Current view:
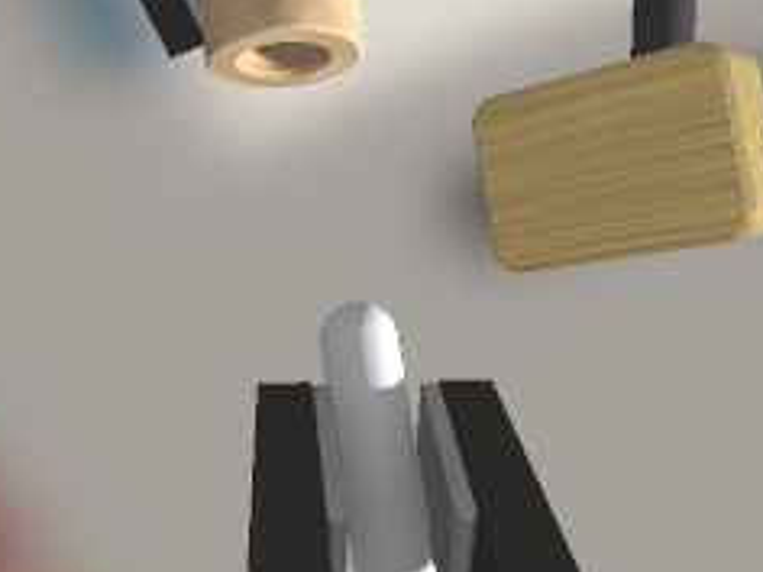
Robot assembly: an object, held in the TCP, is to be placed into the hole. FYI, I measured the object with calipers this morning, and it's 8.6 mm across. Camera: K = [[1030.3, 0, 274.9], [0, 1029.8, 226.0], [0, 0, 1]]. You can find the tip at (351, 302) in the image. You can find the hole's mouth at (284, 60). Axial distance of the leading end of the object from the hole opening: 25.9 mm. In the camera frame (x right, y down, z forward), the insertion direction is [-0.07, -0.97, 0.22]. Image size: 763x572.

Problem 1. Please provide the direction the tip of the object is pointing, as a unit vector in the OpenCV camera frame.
[-0.14, -0.96, 0.24]
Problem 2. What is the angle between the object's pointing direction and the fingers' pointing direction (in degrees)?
50
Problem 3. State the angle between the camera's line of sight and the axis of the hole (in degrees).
68
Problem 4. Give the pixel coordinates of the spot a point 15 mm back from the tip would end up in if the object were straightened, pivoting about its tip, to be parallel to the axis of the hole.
(363, 441)
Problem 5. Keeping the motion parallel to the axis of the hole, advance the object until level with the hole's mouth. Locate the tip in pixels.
(332, 81)
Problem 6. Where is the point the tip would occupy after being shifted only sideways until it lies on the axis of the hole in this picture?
(302, 296)
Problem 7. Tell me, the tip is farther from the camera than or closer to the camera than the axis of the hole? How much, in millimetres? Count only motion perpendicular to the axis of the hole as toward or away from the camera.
8 mm farther
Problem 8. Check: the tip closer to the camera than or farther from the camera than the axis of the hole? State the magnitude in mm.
8 mm farther
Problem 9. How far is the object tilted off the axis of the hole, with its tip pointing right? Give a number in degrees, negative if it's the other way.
-4
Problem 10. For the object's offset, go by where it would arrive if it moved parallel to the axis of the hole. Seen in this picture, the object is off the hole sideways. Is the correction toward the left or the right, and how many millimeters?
Toward the left, 5 mm
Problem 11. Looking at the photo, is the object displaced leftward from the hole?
No
